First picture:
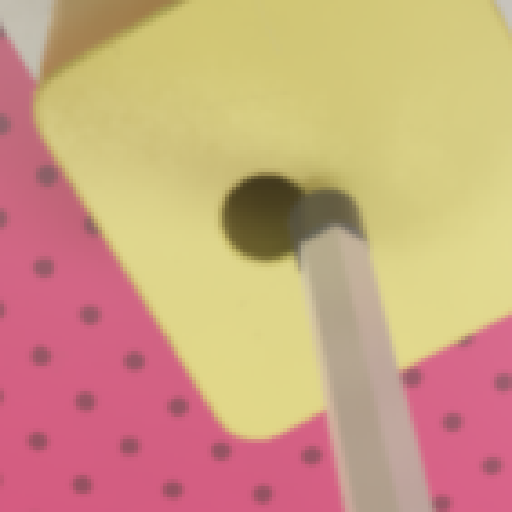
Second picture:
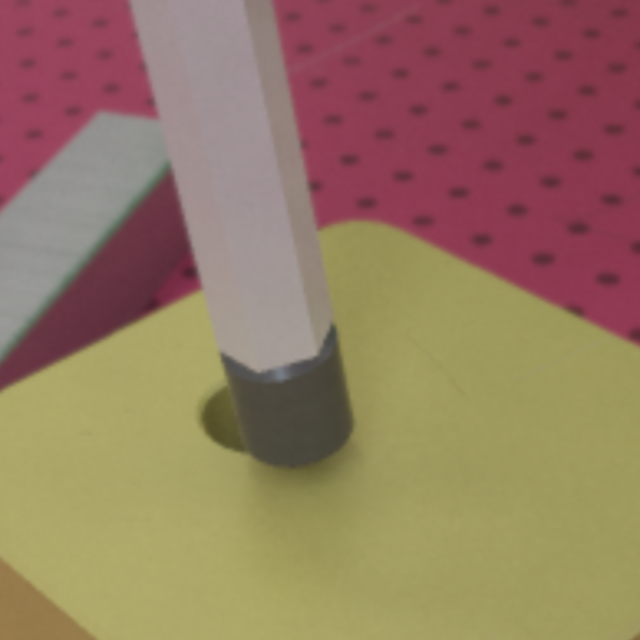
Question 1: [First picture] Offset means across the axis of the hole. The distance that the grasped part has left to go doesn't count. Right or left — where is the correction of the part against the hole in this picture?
Left
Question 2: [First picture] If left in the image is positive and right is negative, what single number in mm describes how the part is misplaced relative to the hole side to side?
-8 mm
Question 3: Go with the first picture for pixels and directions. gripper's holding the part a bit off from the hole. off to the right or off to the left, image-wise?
to the right
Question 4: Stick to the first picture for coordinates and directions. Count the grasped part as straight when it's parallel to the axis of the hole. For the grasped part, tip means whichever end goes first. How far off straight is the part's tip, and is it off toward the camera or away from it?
9°, toward the camera
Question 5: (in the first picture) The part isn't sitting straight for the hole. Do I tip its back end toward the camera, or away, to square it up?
Toward
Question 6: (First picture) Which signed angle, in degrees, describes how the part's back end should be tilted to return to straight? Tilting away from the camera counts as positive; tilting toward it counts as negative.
-9°
